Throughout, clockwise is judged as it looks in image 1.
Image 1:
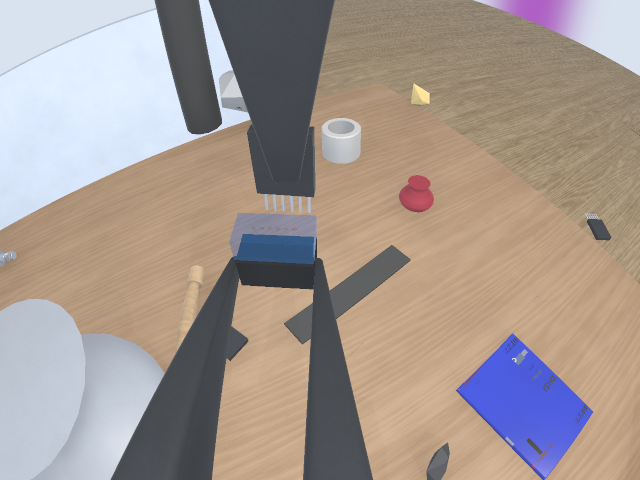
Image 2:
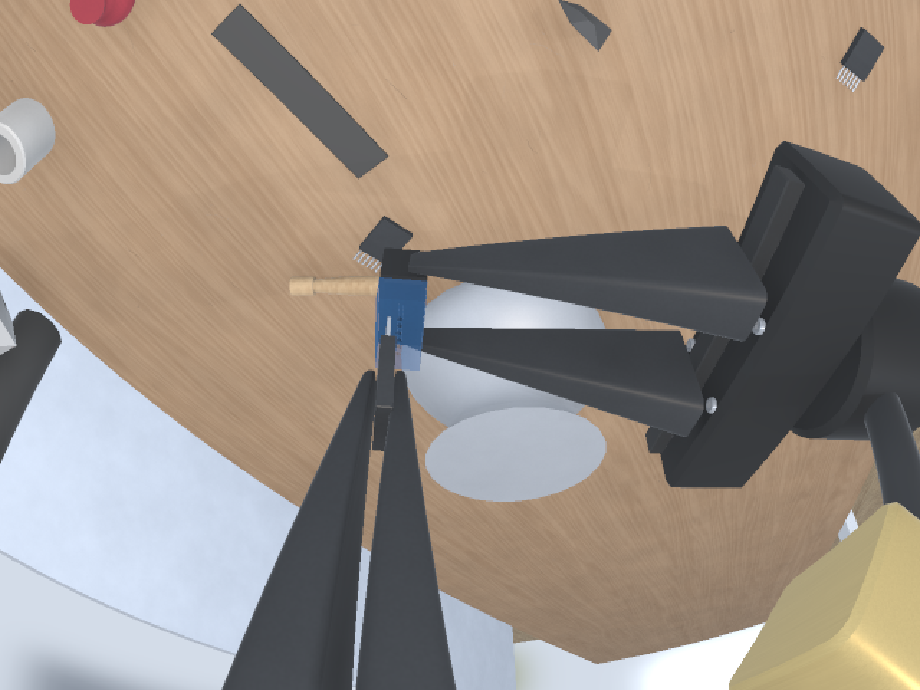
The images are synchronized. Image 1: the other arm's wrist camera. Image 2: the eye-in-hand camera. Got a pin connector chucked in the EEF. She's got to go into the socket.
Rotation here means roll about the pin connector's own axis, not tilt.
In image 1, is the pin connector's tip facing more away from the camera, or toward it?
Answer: away

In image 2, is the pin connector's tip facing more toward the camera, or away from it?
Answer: away

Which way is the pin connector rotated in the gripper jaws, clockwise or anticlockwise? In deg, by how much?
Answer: 10 deg clockwise
